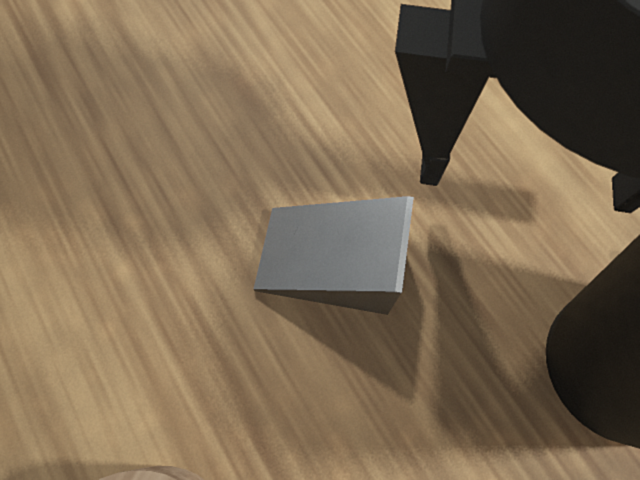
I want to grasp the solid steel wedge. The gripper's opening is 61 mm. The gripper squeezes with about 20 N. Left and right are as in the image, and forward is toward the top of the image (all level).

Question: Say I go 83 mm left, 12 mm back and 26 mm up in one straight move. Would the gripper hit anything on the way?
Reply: No
